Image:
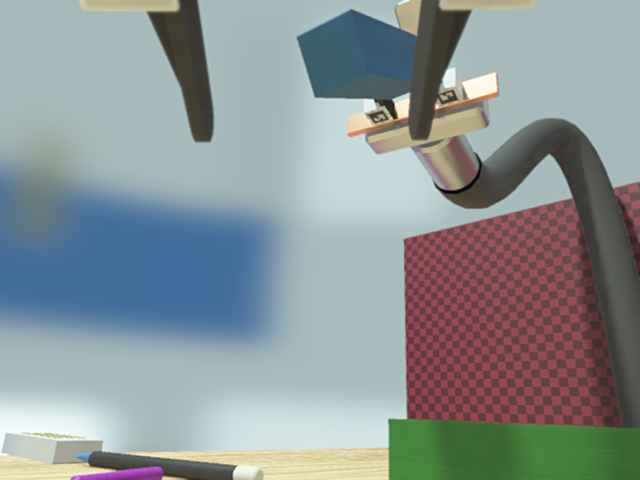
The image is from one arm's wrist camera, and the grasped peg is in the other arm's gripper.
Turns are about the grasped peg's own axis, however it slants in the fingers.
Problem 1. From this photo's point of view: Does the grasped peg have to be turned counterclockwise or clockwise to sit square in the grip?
clockwise
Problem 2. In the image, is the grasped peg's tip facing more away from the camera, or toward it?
toward
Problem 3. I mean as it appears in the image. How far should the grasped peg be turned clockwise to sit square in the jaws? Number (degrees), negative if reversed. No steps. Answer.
+4
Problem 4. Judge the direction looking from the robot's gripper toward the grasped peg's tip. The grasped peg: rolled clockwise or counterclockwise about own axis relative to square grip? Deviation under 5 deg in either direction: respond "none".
none
